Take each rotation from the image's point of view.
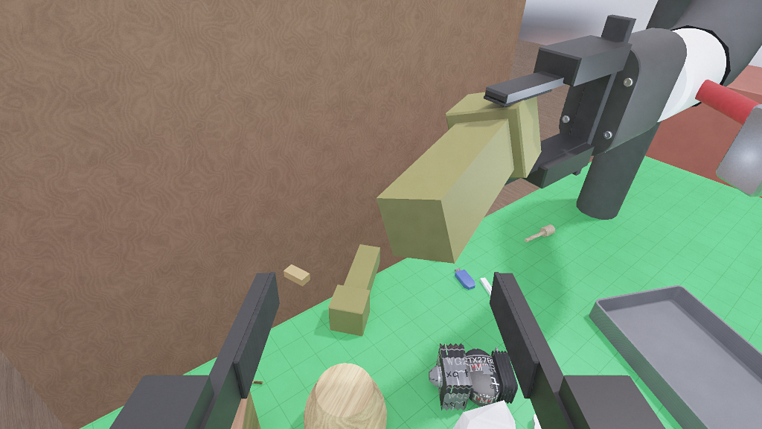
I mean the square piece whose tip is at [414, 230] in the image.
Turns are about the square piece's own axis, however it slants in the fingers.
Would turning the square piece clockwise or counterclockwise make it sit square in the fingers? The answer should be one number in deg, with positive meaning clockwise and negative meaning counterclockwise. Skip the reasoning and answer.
18
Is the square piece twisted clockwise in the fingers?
no
